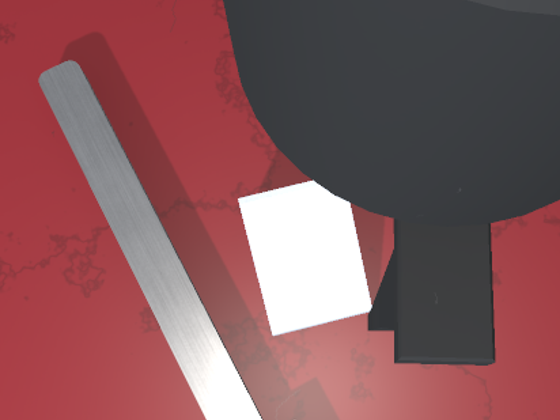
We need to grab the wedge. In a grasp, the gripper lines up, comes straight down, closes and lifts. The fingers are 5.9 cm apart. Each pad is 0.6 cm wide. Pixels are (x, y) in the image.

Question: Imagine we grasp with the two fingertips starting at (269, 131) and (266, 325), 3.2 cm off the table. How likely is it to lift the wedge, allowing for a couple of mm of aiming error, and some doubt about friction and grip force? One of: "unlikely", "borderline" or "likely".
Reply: unlikely
